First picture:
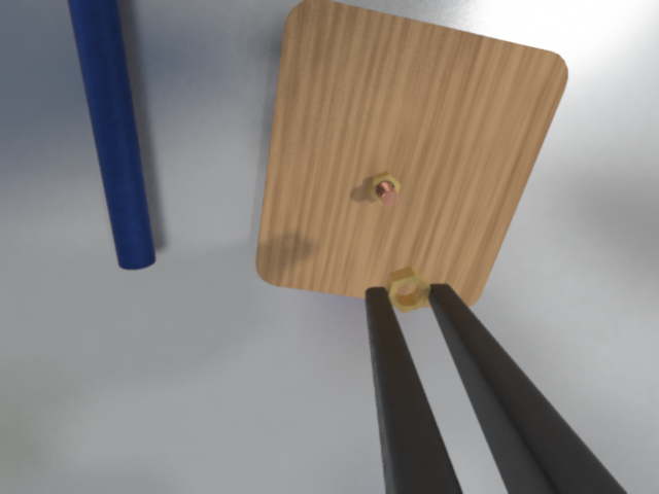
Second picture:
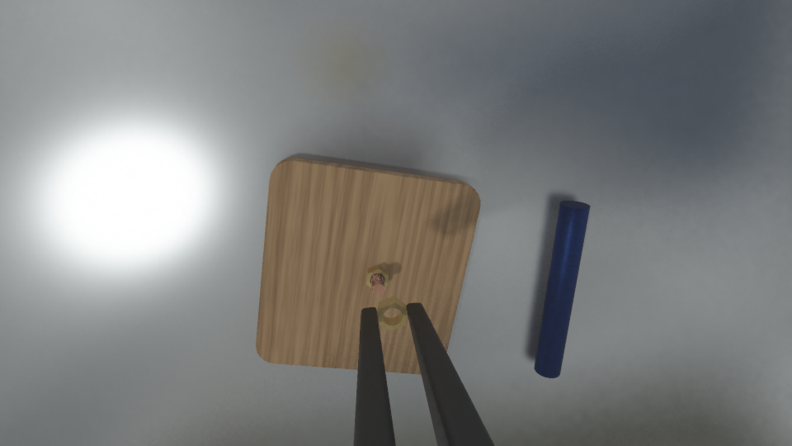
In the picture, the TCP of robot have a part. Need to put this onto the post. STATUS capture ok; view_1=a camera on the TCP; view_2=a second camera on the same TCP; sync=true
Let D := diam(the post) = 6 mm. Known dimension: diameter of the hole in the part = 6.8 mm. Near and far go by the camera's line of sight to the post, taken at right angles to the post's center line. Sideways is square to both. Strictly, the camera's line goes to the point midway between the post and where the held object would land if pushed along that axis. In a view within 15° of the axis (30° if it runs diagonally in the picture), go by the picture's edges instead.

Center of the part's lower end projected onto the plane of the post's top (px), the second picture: (383, 267)
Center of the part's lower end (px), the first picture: (404, 284)

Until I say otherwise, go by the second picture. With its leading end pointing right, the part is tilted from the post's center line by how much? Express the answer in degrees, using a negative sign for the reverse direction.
0

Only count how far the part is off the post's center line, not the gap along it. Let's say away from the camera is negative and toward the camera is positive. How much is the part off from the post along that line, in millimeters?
+10.4 mm

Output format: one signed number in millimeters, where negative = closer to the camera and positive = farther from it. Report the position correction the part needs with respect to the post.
10.4
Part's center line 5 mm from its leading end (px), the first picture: (408, 294)
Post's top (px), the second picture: (379, 290)

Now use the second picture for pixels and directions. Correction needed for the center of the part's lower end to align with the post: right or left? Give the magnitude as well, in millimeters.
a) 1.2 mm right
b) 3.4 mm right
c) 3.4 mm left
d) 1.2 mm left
c

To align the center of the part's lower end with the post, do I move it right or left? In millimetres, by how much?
3.4 mm left
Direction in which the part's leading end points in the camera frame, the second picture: [-0.10, -0.32, 0.94]
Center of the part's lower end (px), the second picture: (391, 309)
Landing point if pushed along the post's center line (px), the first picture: (382, 229)
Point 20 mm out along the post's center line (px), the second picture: (382, 313)
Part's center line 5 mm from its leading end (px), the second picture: (392, 316)
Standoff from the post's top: 35.9 mm
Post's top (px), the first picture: (390, 199)
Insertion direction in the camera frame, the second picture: [-0.10, -0.32, 0.94]
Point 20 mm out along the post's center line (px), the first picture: (403, 221)

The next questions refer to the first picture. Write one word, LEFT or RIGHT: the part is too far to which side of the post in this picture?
LEFT

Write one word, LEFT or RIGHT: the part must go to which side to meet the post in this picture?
RIGHT
